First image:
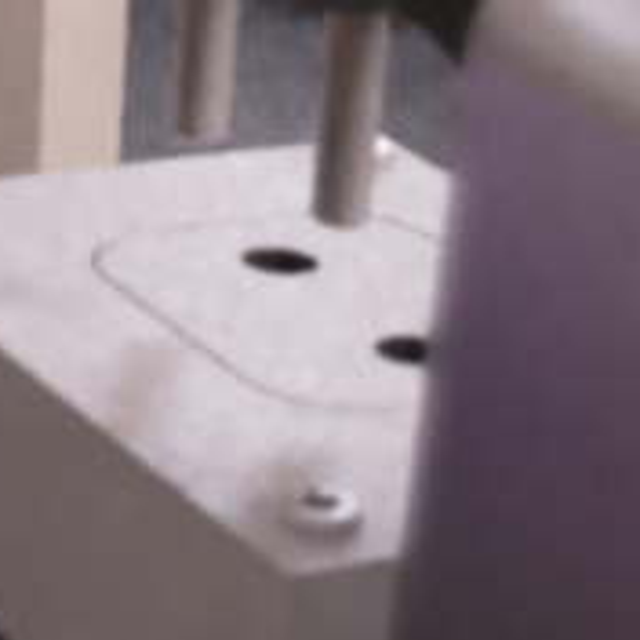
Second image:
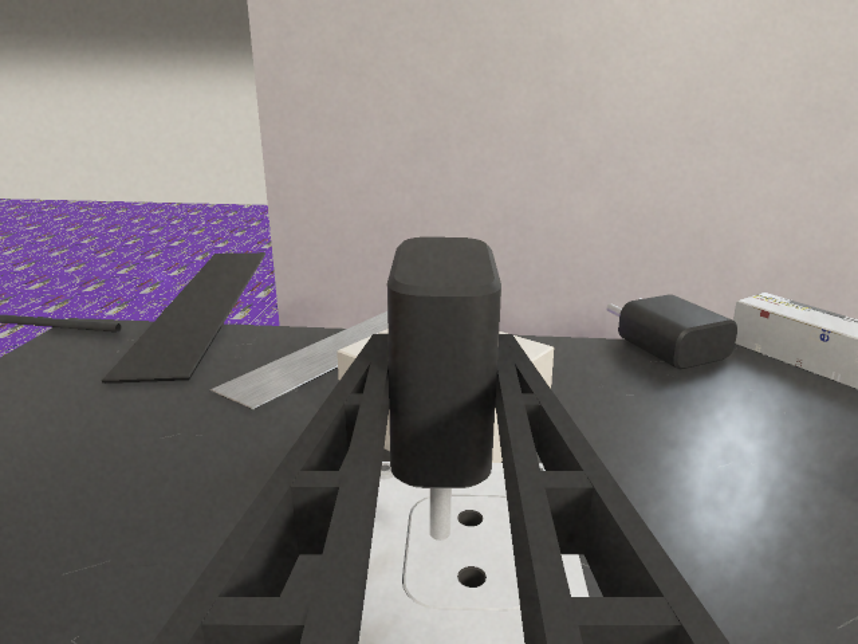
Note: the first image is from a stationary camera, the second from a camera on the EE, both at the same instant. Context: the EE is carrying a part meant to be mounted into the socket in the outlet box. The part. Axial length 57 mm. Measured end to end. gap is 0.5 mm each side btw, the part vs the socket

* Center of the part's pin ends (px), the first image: [266, 178]
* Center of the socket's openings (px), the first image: [345, 304]
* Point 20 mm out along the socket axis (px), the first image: [368, 40]
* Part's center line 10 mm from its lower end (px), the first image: [278, 41]
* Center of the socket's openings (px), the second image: [471, 545]
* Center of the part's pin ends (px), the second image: [440, 505]
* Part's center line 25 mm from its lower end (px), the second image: [441, 407]
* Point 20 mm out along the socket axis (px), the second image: [473, 471]
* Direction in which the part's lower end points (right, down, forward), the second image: [-0.02, 0.93, 0.37]
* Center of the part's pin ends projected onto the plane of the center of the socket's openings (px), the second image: [440, 542]
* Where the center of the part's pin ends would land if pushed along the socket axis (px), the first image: [257, 311]
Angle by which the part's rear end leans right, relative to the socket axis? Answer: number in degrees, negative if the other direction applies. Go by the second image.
1
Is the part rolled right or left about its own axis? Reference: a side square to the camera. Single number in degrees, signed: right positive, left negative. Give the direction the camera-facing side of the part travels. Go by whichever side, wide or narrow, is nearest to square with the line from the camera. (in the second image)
0
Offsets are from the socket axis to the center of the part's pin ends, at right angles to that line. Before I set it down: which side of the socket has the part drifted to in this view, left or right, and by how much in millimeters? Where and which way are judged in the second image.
Left, 7 millimeters
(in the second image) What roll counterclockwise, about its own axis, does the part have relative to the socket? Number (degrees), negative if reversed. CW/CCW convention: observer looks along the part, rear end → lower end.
1
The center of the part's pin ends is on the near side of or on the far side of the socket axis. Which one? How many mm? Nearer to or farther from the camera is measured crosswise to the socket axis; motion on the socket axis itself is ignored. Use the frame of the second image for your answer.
Far side, 1 mm
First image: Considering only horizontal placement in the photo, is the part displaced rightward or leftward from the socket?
It's displaced leftward.
